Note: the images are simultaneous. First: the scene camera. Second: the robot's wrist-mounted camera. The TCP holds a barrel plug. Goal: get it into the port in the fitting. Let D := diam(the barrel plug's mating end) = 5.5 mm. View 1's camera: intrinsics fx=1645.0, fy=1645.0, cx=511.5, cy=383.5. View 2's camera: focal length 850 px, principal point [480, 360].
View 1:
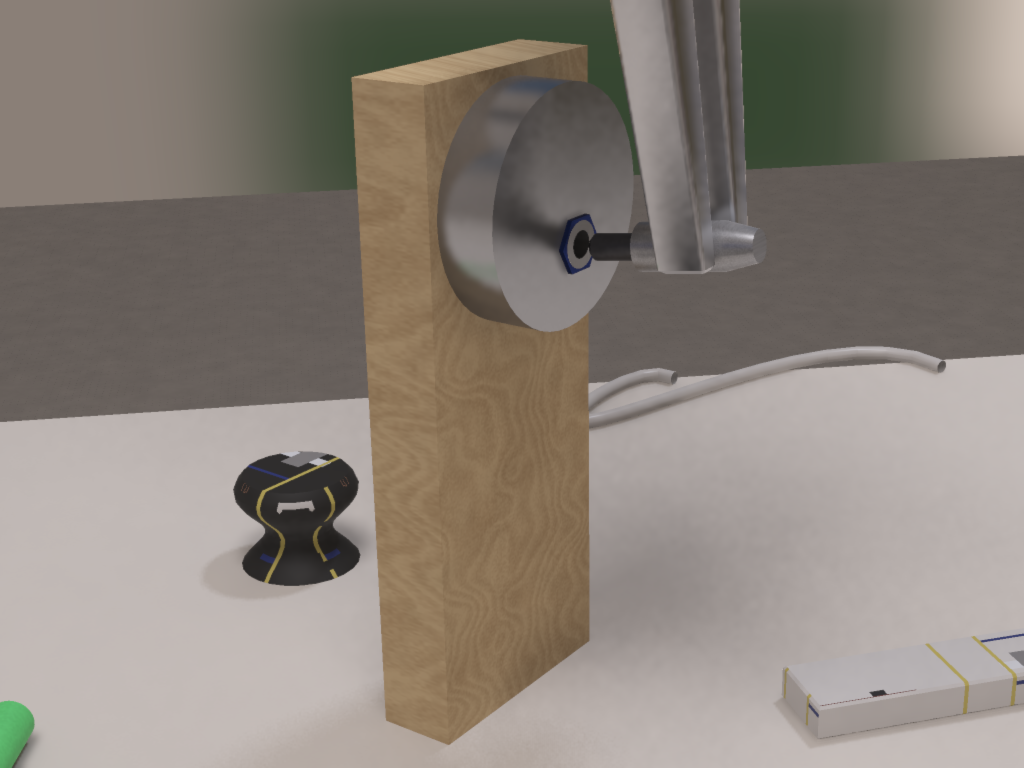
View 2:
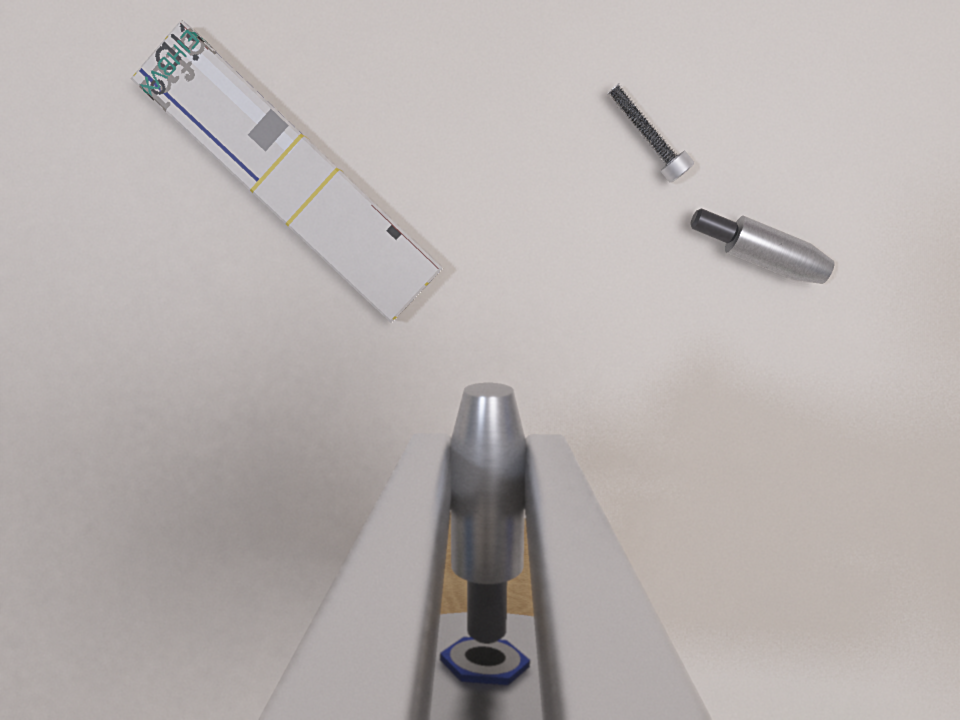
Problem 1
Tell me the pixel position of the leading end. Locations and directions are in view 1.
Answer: [593, 247]

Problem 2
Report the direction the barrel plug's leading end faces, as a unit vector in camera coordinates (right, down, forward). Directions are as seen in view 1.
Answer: [-0.84, -0.04, 0.54]

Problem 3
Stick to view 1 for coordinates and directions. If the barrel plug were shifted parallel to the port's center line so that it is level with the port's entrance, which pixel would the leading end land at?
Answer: [581, 244]

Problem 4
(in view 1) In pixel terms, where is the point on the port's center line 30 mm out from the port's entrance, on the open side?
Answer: [712, 266]

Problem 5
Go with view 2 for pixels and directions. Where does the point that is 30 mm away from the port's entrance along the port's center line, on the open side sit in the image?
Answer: [503, 447]

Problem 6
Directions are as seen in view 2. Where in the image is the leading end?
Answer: [486, 635]

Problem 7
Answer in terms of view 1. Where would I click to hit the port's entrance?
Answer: [581, 244]

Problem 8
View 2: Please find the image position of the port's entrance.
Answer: [485, 656]

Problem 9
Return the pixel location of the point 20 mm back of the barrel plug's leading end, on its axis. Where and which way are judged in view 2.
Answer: [487, 504]

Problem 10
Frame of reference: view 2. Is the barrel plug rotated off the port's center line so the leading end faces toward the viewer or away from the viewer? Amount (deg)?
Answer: 8° away

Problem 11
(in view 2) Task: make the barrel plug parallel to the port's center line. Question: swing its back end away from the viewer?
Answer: Yes

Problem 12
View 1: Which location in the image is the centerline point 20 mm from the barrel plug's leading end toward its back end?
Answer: [683, 246]

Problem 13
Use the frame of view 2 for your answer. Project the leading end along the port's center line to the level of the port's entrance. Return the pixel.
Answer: [485, 655]

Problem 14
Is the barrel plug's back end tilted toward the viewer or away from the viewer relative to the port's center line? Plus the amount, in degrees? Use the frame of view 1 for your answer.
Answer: 2° away

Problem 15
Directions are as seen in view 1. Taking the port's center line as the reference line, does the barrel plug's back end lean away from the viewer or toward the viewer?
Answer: Away
